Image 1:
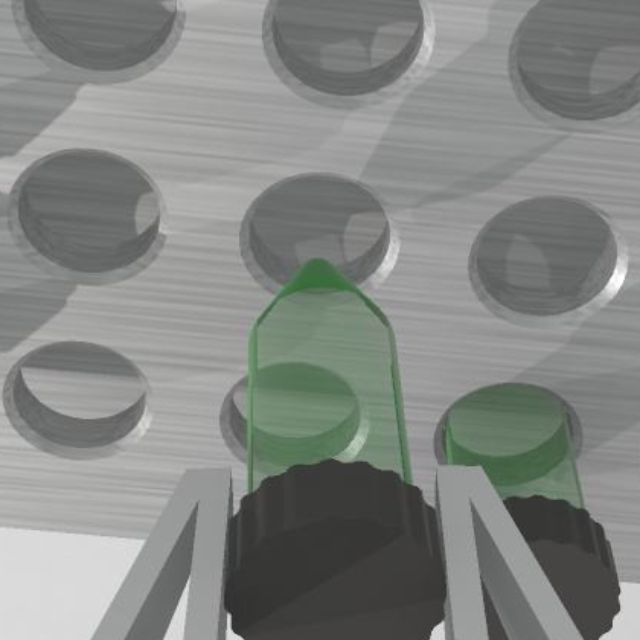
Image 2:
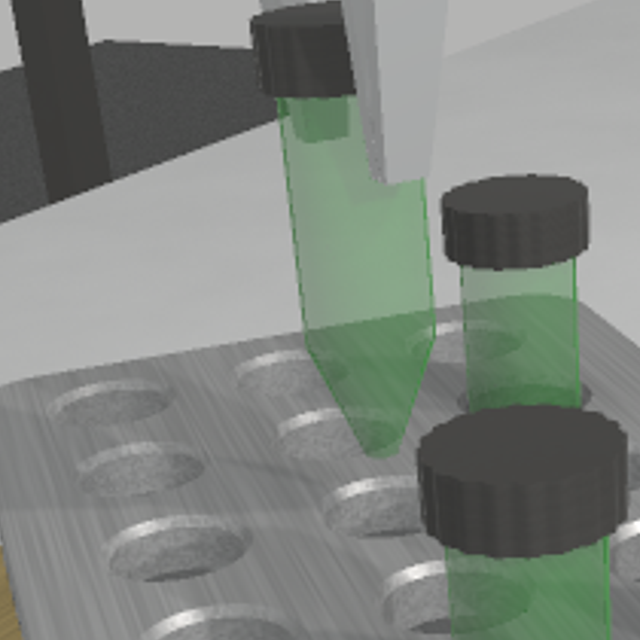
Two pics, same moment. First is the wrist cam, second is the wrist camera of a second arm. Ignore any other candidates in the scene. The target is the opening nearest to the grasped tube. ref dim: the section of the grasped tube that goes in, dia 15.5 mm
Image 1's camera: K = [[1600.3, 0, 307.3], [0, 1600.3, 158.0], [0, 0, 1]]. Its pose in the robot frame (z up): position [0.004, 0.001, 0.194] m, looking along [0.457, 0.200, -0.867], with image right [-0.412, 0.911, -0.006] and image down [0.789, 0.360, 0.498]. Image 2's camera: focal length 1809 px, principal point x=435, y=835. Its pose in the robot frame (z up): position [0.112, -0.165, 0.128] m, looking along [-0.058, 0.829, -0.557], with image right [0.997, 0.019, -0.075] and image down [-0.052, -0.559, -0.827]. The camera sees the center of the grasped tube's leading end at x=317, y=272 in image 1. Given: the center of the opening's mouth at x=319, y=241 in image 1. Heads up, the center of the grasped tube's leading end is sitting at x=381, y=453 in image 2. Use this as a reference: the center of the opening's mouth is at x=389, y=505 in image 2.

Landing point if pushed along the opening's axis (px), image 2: x=387, y=507
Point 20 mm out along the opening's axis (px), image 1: x=319, y=344
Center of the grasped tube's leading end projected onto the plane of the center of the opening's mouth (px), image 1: x=317, y=238

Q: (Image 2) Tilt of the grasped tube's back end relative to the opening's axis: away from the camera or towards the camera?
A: Away
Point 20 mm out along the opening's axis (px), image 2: x=374, y=347
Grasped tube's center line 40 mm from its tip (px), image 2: x=347, y=103
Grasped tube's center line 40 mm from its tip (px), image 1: x=332, y=523
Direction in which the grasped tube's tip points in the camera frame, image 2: [0.08, 0.85, 0.53]
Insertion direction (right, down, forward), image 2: [0.08, 0.83, 0.56]

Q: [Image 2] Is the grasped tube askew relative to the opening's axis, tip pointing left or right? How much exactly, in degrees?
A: 0.0°

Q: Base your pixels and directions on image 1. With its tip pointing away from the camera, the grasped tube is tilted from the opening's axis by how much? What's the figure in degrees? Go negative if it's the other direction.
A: -0.7

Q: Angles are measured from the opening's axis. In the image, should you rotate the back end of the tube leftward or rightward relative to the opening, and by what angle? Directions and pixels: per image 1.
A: Leftward, 2.0°

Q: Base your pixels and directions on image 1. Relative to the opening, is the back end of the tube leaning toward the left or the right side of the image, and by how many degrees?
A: Toward the right side, 2.0 degrees
